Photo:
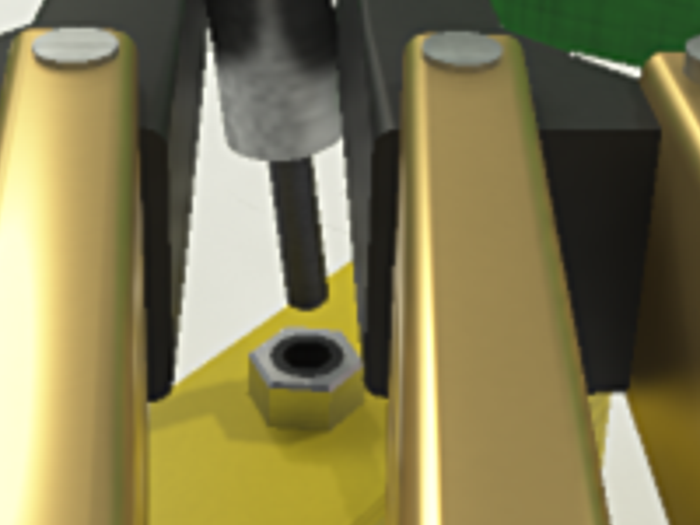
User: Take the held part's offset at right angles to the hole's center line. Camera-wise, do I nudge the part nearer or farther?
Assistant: nearer

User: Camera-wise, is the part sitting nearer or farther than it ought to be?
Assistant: farther

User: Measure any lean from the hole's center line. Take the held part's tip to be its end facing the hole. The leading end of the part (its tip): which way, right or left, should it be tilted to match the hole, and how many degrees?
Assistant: Left, 7°

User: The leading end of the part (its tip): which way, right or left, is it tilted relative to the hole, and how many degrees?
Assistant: Right, 7°
